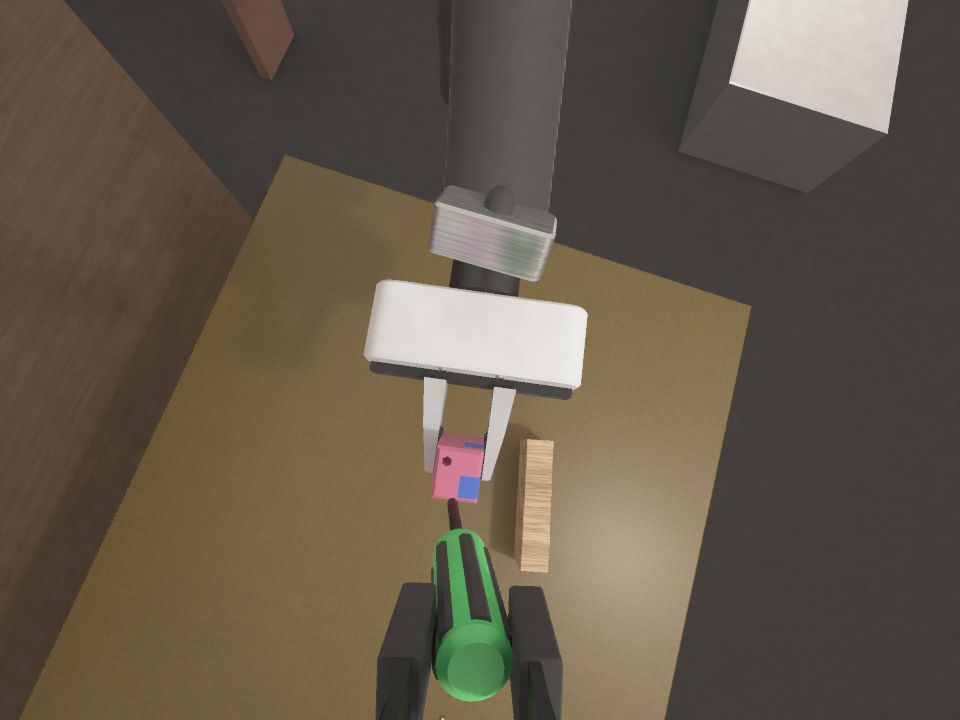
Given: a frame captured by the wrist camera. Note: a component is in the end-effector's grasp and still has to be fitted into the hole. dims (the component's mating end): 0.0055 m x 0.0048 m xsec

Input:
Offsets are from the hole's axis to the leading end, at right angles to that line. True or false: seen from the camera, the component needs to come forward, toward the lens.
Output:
True
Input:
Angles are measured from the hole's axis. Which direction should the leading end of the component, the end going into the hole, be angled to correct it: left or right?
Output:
right
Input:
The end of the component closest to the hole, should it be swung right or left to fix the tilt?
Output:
It should be swung right.
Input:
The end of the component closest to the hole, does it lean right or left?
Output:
It leans left.
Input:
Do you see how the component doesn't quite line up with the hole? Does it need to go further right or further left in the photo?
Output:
It needs to go further left.
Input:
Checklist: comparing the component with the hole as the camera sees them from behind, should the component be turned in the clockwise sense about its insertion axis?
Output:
No
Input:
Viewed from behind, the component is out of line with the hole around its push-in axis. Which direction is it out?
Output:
Clockwise
